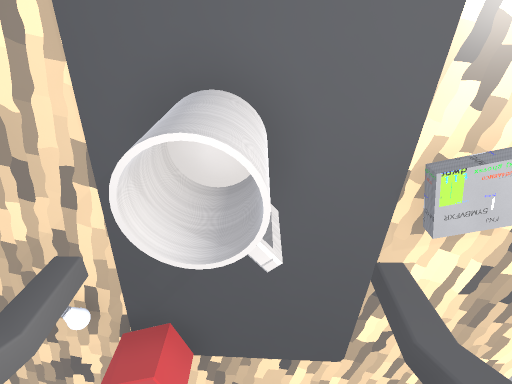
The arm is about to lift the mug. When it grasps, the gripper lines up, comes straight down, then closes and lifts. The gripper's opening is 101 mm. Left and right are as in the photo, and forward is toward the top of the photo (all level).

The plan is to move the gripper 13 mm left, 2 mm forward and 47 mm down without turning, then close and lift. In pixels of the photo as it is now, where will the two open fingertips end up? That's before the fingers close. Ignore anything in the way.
[107, 193] and [315, 197]

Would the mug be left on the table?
No

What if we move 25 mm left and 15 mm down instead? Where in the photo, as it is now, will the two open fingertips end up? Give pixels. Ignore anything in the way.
[41, 240] and [297, 244]

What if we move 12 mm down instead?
[101, 245] and [363, 250]

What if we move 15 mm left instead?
[43, 266] and [330, 271]

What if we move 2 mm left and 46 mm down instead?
[130, 199] and [338, 202]

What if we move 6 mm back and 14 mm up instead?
[68, 311] and [383, 317]

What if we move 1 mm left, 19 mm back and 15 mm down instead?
[114, 276] and [351, 280]

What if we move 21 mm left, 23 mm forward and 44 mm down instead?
[73, 156] and [302, 160]

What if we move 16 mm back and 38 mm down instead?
[134, 235] and [341, 239]
